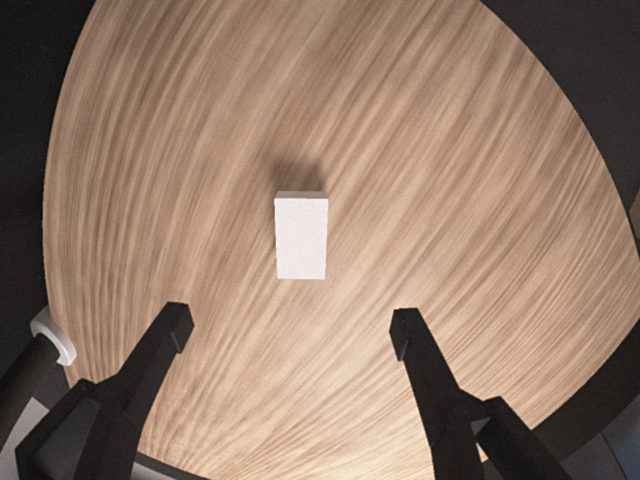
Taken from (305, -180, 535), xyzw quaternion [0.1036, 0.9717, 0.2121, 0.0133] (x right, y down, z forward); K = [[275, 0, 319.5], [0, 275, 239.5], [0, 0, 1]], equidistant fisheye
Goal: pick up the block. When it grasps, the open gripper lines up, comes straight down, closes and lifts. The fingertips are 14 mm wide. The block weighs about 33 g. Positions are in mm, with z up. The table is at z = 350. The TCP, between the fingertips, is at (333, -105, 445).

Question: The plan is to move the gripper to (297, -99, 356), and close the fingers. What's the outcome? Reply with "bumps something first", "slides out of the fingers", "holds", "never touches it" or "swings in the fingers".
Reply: bumps something first

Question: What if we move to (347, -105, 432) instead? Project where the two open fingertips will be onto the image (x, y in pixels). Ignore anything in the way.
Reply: (178, 302) and (356, 309)

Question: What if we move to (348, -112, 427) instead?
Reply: (175, 285) and (350, 291)

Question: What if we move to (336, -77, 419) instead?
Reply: (224, 324) and (378, 327)

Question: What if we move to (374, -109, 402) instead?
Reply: (161, 273) and (301, 279)
